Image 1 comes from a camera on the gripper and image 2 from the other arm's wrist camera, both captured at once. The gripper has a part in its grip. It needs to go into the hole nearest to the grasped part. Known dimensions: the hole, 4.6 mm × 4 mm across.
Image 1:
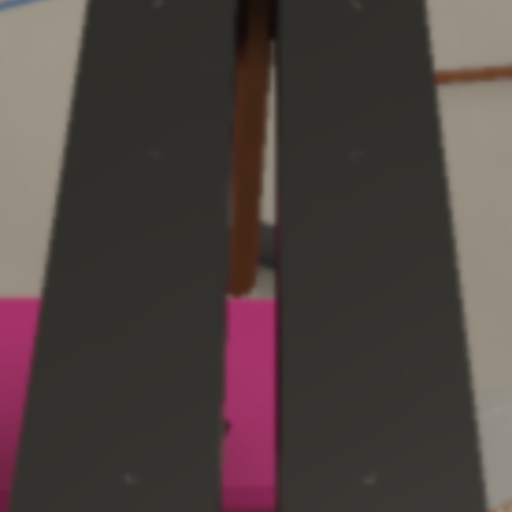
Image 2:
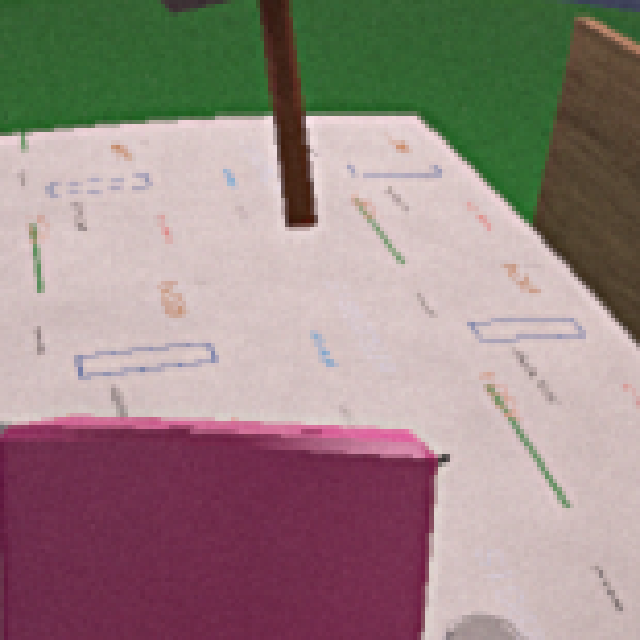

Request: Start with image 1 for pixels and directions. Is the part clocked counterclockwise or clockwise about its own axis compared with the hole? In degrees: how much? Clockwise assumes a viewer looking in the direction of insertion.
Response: Can't tell exactly from this view: probably between 11° clockwise and 20° counterclockwise. A closer look or another angle would help.

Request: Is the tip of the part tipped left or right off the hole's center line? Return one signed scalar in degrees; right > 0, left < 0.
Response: 8

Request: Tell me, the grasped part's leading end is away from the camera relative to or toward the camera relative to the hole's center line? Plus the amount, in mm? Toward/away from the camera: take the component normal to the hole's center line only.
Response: toward, 0.5 mm

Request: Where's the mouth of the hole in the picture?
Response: (214, 425)

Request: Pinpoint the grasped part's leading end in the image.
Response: (238, 286)

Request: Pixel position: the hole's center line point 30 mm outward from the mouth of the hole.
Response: (259, 263)

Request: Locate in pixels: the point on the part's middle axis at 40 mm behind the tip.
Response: (255, 27)

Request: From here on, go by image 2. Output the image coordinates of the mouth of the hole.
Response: (307, 431)

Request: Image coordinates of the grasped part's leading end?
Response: (301, 226)

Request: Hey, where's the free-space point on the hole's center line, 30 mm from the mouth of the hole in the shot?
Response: (316, 195)

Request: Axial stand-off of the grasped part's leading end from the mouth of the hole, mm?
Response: 25.9 mm

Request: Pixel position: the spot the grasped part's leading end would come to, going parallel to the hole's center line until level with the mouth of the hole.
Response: (293, 431)

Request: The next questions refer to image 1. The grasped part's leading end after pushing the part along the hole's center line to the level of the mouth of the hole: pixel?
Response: (200, 425)

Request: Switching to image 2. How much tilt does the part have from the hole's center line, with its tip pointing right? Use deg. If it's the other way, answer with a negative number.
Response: 8

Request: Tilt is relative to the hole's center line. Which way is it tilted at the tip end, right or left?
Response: right

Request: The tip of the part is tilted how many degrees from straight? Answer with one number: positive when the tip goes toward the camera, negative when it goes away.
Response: +2°
